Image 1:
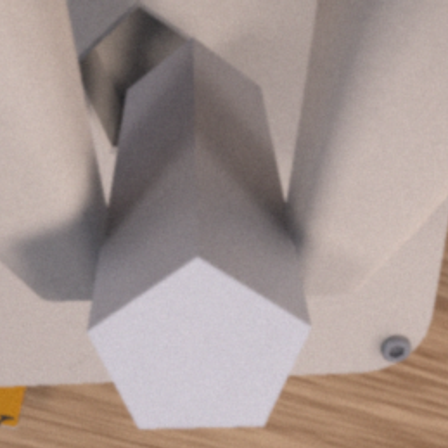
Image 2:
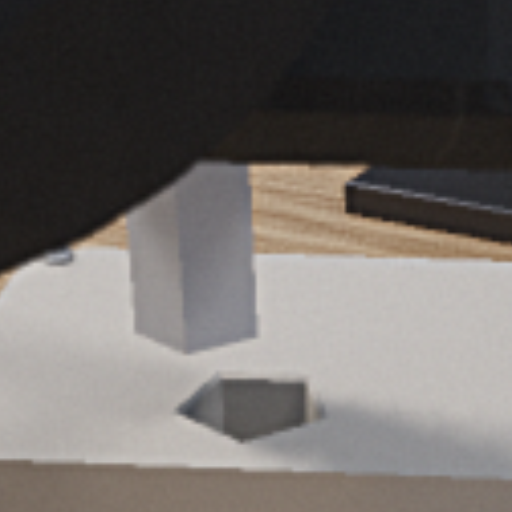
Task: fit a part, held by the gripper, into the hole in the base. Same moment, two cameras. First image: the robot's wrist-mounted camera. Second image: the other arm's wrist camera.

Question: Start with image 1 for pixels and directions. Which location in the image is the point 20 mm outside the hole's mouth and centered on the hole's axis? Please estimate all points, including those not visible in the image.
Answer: (136, 145)
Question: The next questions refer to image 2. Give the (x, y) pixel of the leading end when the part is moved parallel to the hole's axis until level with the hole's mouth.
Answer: (204, 403)
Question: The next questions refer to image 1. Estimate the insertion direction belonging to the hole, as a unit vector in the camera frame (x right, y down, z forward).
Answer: [0.01, -0.66, 0.75]
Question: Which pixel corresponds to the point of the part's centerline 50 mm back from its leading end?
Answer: (199, 346)
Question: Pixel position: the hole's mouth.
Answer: (146, 88)
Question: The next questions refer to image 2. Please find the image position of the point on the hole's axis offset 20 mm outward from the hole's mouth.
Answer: (250, 268)
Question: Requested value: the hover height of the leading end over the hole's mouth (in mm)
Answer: 12 mm
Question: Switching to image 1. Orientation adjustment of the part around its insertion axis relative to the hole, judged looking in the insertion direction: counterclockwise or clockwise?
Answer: counterclockwise
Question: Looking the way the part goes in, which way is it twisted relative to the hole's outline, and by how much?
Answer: Clockwise, 2.1°
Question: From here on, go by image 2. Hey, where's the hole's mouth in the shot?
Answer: (254, 402)
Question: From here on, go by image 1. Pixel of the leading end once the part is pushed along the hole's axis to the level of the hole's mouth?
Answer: (195, 79)
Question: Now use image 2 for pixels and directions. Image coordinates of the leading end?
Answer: (200, 326)
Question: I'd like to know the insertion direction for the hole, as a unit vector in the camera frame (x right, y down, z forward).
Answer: [-0.01, 0.93, 0.36]
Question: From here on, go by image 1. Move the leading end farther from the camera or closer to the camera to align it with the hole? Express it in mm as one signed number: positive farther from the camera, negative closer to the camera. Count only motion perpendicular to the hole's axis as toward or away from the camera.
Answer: 2
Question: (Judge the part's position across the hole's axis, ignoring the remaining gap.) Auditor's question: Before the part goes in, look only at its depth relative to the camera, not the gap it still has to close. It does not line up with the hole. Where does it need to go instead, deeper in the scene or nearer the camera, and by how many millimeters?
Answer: Deeper in the scene, 2 mm
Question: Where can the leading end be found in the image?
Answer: (194, 110)
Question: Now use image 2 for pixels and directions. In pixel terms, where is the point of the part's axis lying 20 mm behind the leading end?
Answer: (192, 186)
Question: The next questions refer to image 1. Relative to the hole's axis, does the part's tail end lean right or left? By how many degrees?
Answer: Right, 1.1°
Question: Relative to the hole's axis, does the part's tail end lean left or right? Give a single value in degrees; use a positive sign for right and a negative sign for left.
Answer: 1.1
